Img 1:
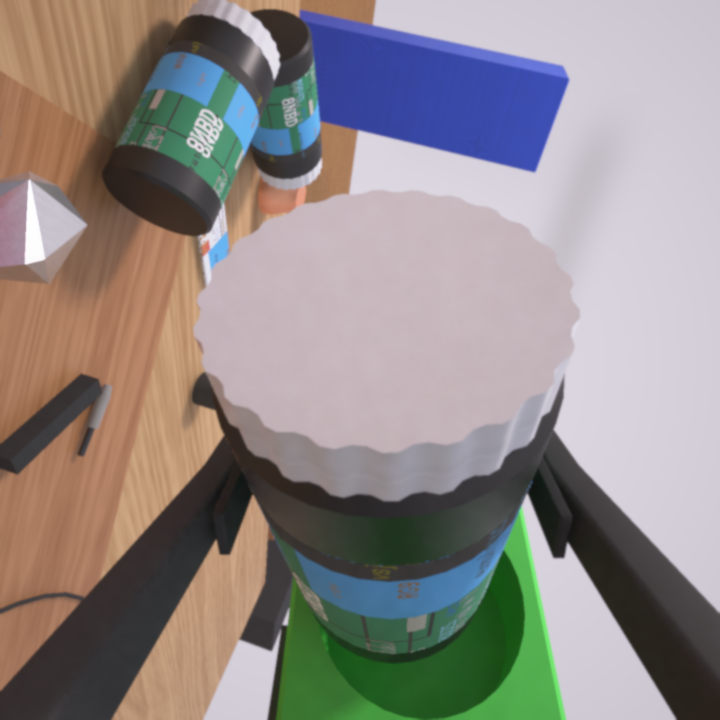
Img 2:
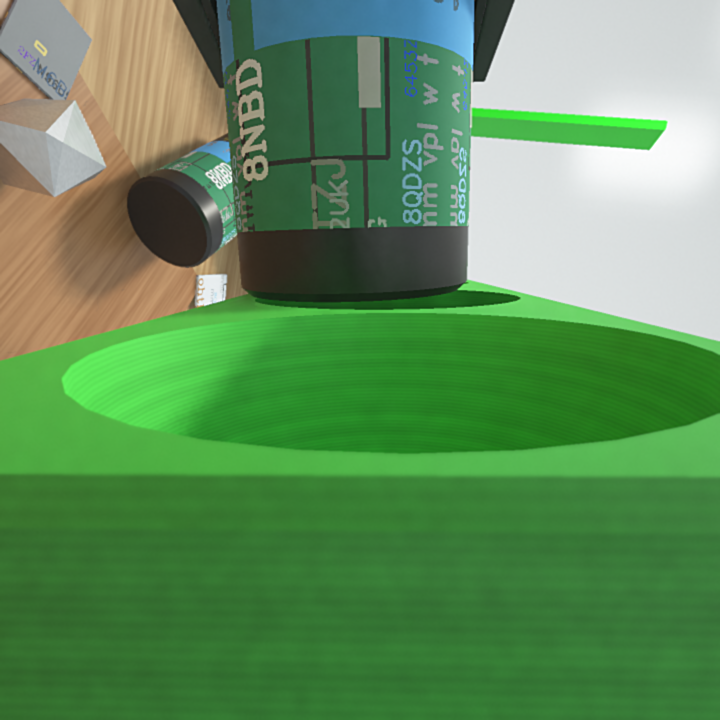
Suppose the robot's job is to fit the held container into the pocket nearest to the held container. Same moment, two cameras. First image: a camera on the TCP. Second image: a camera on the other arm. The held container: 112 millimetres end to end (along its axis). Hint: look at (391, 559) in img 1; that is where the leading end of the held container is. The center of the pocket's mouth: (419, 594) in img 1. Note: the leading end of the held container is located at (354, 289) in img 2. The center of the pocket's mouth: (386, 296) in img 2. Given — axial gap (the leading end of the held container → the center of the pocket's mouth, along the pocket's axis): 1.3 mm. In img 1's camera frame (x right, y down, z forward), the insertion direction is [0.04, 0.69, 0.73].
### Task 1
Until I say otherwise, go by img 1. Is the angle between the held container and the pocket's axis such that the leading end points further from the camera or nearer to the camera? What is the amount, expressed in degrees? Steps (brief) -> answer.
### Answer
Leading end at (391, 559)
50 mm back along its center line: (389, 485)
If it were straight, that would be at (392, 478)
The difference has a component of 7.8 px nearer to the camera
At about 3.72 px/mm, that's 7.8 / 3.72 = 2.1 mm
Its back end leans asin(2.1 / 50) = 2° that way, so its leading end points further from the camera
So: Further, 2°
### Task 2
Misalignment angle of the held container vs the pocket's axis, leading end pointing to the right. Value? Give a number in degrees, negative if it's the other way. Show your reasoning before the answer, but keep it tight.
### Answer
Leading end at (391, 559)
50 mm back along its center line: (389, 485)
If it were straight, that would be at (392, 478)
The difference has a component of 2.1 px to the left
At about 4.16 px/mm, that's 2.1 / 4.16 = 0.5 mm
Its back end leans asin(0.5 / 50) = 1° that way, so its leading end points to the right
So: 1
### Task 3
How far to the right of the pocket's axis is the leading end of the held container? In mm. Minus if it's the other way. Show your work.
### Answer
Leading end at (391, 559), pocket at (419, 594)
Gap along the axis ≈ 1.3 mm
Pushed straight in, it lands at (391, 561)
Its miss has a component of 28.8 px to the left
Scale that way ≈ 3.25 px/mm
Offset = 28.8 / 3.25 = 8.9 mm
So: -8.9
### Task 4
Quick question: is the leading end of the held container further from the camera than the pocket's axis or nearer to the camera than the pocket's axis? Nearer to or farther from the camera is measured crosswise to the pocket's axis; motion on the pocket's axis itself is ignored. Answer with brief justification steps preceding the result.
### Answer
Img 1: leading end at (391, 559), pocket at (419, 594)
Img 2: leading end at (354, 289), pocket at (386, 296)
Let g be the gap along the axis, d the offset away from img 1's camera, and s the offset to the right in img 1
s ≈ -8.9 mm
In img 1 it looks 8.3 mm out along the axis: 0.32 g + 0.95 d + 0.08 s = 8.3
In img 2 it looks 2.0 mm out along the axis: 1.0 g + 0.08 d - 0.01 s = 2.0
Solving: g = 1.2 mm, d = 9.1 mm
So: Further
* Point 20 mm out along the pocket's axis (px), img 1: (421, 569)
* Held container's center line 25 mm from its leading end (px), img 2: (351, 188)
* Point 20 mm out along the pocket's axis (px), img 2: (385, 210)
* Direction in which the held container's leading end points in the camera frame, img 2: [0.03, 0.97, 0.24]
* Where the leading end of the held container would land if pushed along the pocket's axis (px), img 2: (354, 294)
